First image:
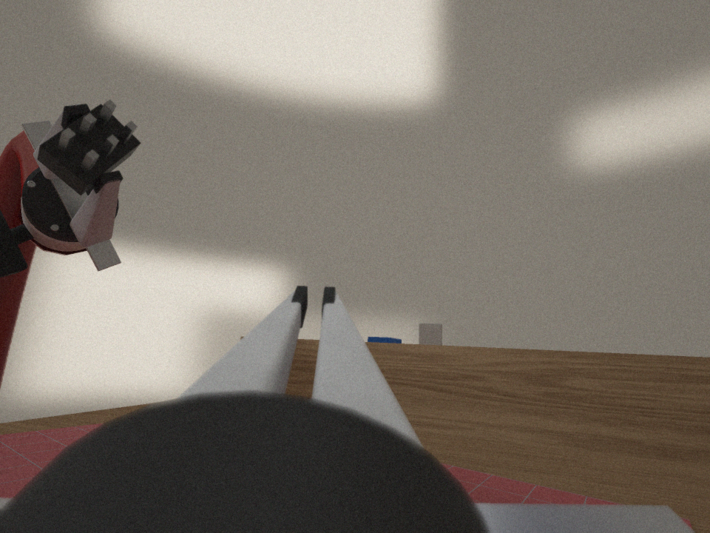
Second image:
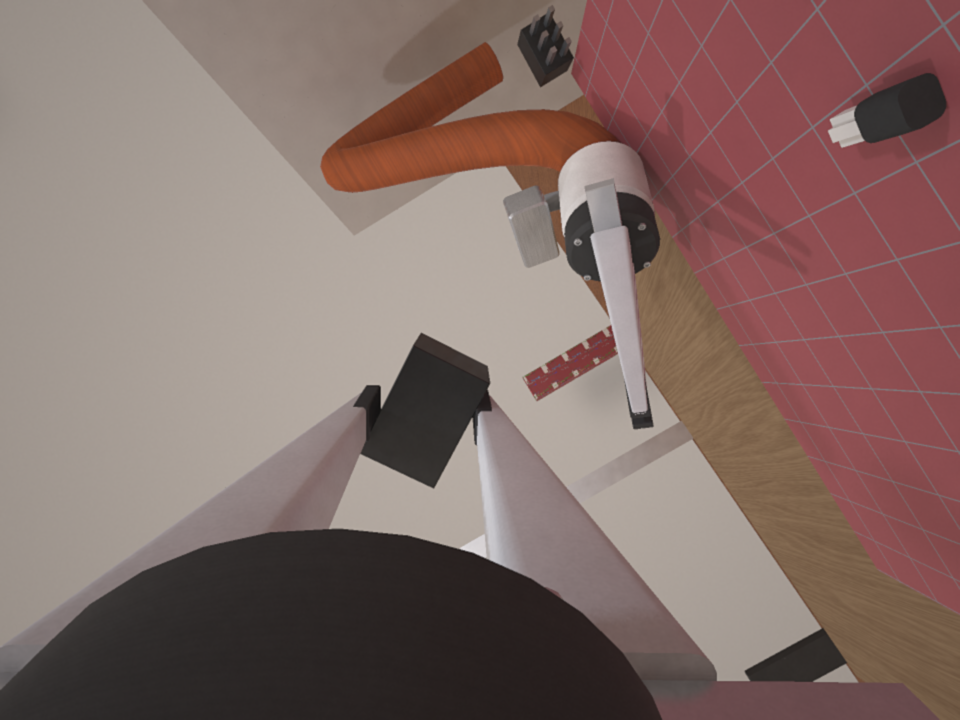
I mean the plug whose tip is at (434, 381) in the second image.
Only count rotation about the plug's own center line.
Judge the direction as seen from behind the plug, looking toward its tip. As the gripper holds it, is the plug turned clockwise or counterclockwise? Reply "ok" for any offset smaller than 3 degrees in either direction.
Clockwise
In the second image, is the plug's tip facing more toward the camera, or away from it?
Away
